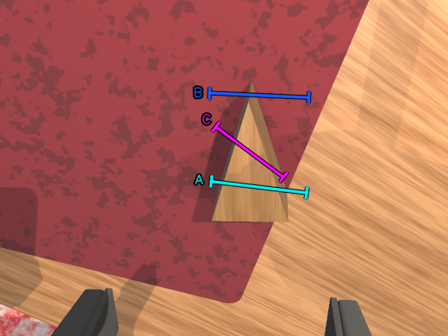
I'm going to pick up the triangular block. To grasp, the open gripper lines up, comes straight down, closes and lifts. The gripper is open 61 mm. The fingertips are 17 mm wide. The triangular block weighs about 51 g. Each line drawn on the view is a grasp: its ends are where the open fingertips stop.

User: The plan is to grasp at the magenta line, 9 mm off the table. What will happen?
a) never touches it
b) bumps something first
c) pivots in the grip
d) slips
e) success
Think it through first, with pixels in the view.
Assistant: Open fingertips: (215, 126) and (283, 177)
Way in: a finger hits the triangular block at (278, 208).
Answer: b
